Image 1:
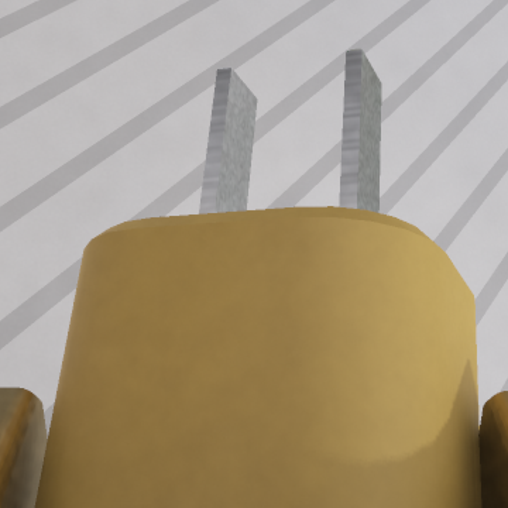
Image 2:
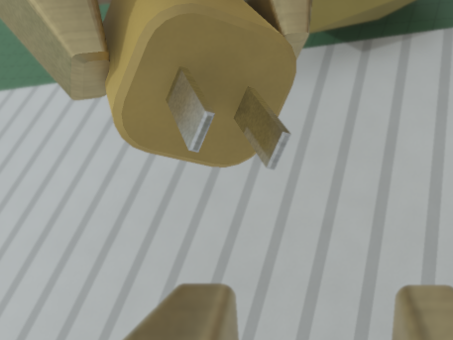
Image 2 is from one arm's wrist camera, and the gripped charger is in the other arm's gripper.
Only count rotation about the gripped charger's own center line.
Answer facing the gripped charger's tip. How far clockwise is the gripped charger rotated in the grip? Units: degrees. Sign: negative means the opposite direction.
+23
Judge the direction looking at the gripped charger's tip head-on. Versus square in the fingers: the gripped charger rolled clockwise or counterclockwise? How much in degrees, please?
clockwise, 23 degrees
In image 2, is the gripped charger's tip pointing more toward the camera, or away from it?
toward
